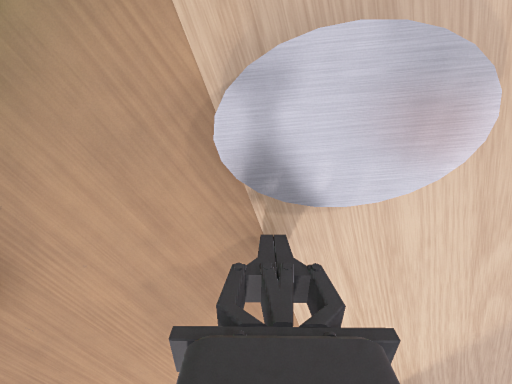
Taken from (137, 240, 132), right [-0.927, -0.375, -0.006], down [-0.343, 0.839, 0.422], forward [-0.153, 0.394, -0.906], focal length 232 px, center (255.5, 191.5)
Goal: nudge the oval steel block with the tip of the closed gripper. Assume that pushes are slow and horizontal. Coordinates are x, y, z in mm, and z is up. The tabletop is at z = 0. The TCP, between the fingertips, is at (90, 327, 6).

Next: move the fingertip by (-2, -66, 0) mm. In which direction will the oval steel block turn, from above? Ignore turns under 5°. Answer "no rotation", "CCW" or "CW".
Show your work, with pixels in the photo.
The push goes from (272, 246) to (323, 160).
In the photo, it goes mostly up.
The center of mass is at (347, 125).
The push's line passes through the center of mass.
Pushing up, through the center of mass, slides it with almost no turn.
Answer: no rotation
